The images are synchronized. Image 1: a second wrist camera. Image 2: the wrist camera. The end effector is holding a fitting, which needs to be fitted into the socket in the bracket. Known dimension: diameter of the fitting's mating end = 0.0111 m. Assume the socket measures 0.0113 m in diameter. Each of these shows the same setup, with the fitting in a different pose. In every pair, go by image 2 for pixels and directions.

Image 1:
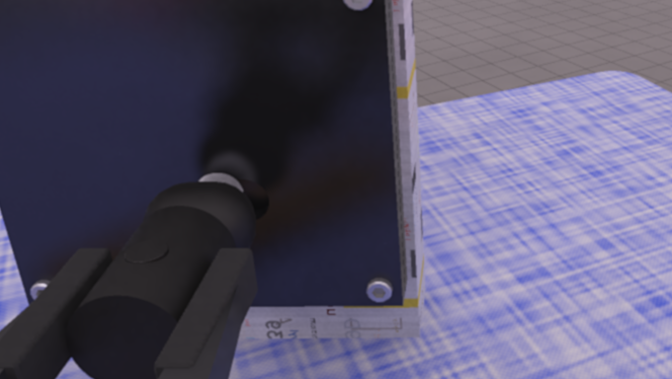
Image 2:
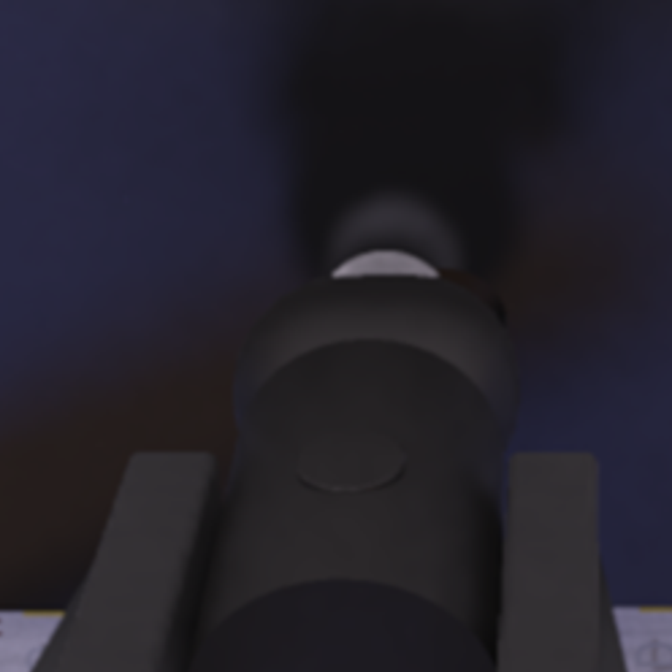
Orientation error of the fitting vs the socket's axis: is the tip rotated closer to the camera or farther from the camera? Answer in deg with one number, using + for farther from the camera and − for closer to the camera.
1.1
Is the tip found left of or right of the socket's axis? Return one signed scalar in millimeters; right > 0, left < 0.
-5.1
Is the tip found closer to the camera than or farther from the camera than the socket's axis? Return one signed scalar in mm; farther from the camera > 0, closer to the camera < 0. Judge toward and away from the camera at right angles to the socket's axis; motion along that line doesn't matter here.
-2.3
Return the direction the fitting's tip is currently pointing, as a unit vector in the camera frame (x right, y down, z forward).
[-0.03, -0.39, 0.92]

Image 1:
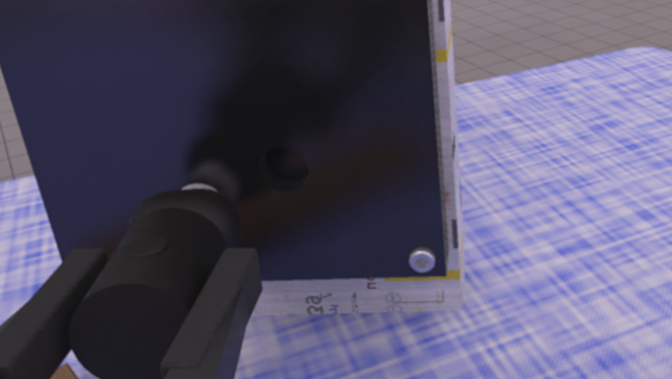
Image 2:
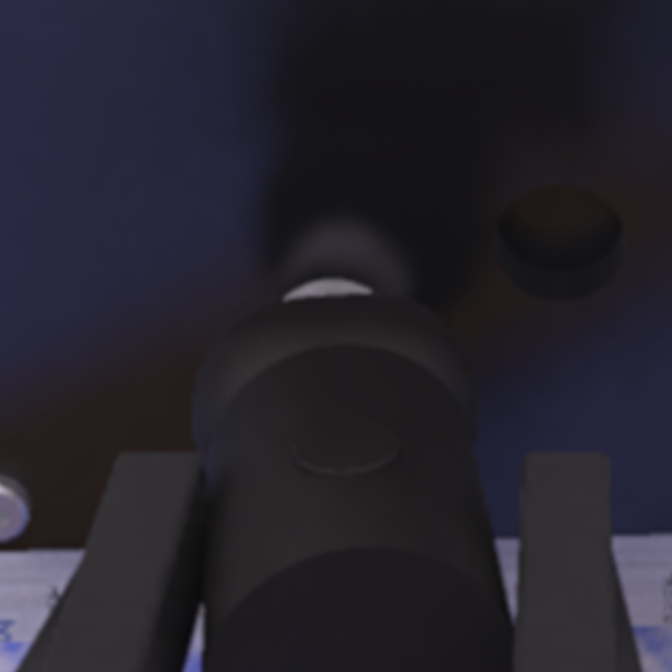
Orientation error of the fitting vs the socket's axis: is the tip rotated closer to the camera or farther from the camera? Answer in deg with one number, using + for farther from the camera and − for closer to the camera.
7.1
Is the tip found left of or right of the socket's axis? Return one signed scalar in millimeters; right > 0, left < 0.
-18.7
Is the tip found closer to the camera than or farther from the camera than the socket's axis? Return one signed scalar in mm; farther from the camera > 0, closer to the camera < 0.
10.5
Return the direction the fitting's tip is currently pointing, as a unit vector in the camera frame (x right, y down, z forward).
[-0.15, -0.31, 0.94]

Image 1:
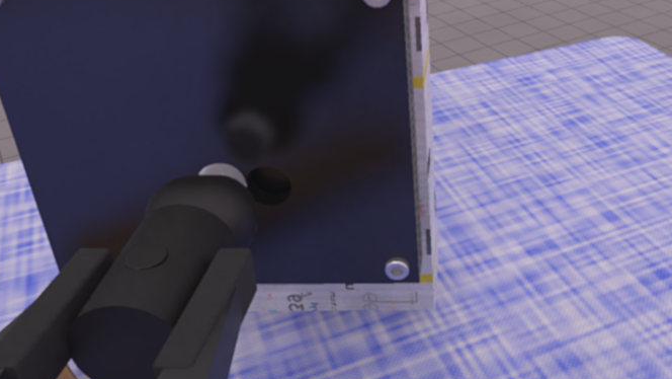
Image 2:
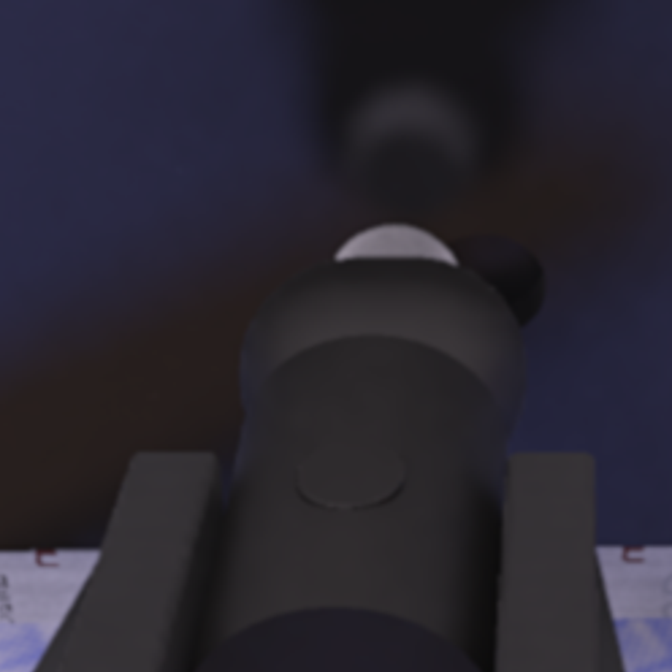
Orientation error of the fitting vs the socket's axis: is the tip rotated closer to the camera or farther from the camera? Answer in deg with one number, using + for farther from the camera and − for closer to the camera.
0.5
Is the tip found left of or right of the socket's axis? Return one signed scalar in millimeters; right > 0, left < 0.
-7.8
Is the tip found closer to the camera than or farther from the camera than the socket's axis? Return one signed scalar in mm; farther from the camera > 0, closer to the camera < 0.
-6.1
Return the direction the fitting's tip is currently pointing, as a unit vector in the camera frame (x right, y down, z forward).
[-0.01, -0.46, 0.89]

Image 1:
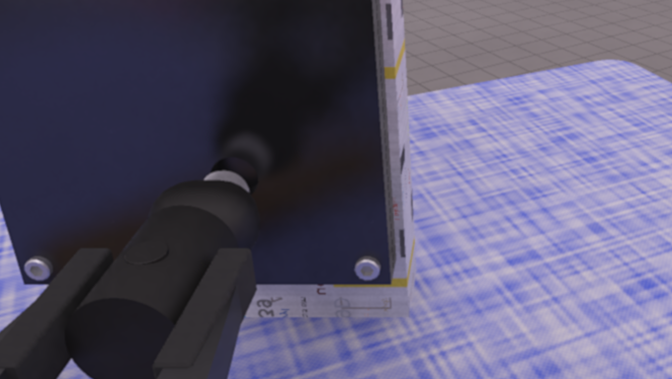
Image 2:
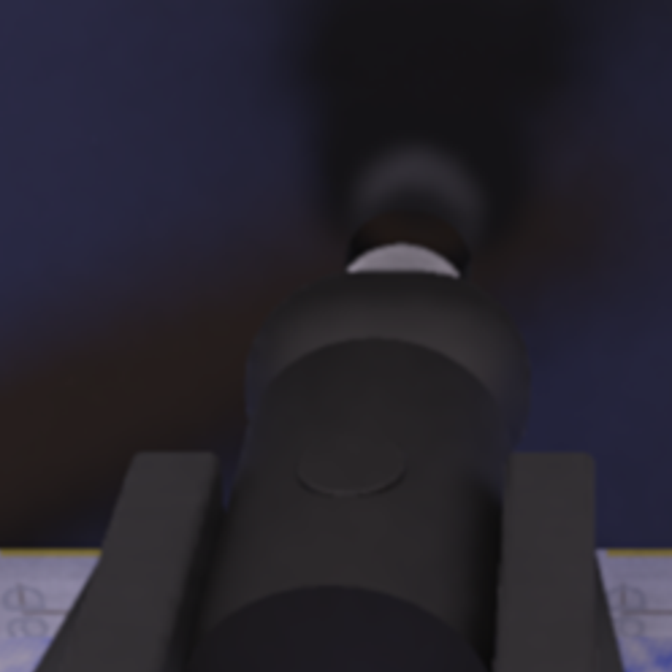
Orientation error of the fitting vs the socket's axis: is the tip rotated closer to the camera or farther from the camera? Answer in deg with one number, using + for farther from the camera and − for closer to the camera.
0.2
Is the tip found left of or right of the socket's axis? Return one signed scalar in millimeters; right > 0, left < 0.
0.0
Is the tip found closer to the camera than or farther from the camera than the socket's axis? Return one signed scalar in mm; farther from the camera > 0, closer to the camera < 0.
0.0
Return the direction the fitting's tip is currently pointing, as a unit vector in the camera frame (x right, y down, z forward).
[0.00, -0.41, 0.91]
